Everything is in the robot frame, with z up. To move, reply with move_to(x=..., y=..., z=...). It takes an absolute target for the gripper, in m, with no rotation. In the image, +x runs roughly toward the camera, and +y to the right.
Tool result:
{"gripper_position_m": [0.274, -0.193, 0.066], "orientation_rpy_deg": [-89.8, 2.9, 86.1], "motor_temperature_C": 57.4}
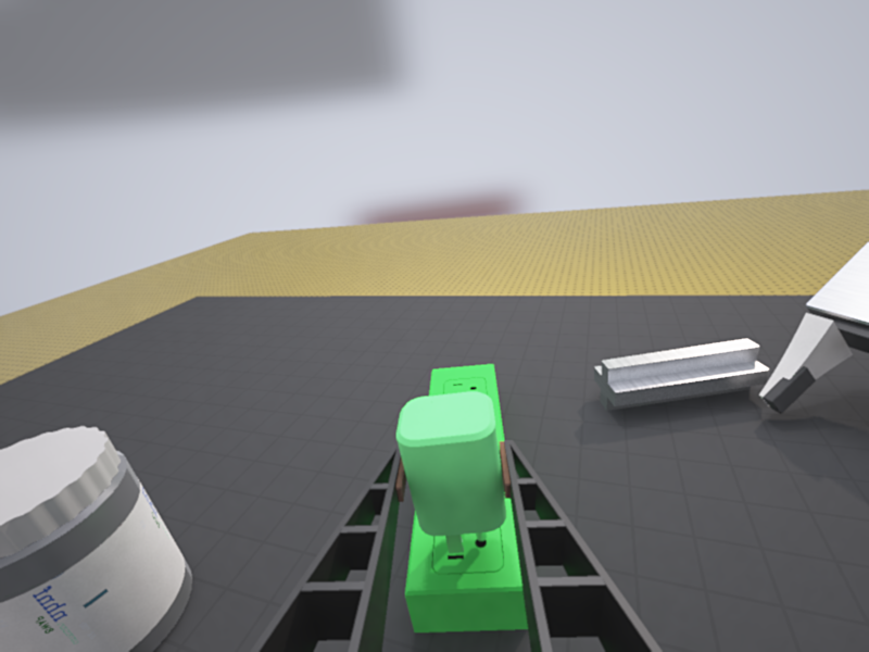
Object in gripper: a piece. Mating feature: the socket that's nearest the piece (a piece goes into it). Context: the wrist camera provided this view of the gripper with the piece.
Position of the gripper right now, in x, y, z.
[0.274, -0.193, 0.066]

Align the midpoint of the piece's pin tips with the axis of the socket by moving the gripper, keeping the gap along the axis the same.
move_to(x=0.274, y=-0.194, z=0.066)
